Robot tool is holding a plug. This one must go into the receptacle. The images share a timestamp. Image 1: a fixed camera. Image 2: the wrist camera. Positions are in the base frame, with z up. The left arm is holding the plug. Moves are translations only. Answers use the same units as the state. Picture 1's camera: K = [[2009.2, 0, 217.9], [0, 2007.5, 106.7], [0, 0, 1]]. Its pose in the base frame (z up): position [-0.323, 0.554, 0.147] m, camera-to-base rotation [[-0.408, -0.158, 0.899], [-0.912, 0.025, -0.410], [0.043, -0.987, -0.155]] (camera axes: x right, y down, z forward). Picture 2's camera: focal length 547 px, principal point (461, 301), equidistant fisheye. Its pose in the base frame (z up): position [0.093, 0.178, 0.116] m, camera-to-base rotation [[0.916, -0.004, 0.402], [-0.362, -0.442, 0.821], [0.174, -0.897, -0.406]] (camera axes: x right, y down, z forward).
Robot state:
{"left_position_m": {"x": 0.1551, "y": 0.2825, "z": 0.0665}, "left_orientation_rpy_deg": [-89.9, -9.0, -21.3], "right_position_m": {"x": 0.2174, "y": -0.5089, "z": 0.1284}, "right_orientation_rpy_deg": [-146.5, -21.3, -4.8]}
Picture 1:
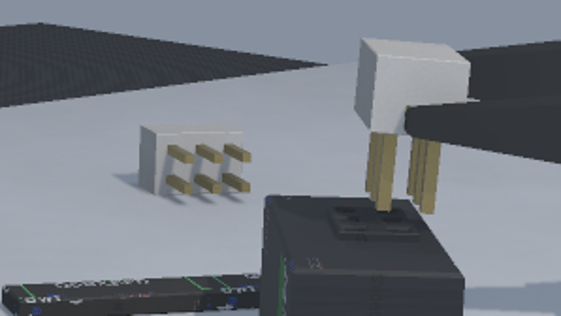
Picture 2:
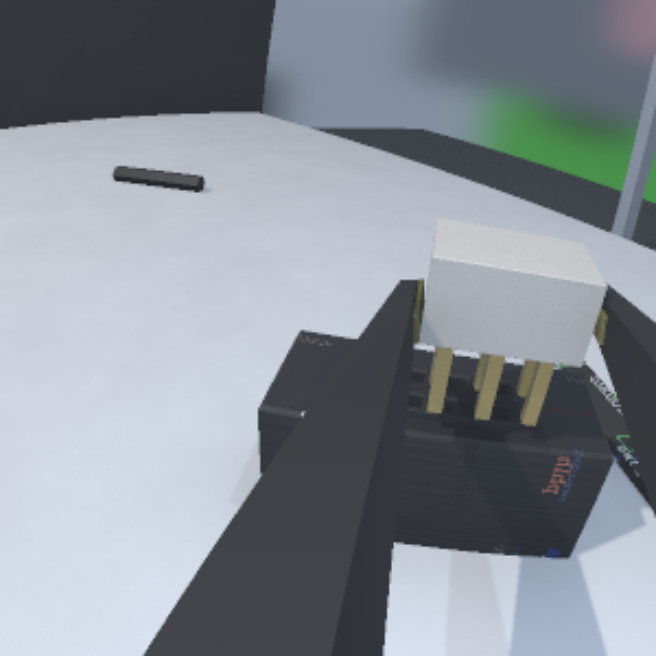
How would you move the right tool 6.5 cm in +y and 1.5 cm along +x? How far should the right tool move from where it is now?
{"x": 0.0150, "y": 0.0650, "z": 0.0000}
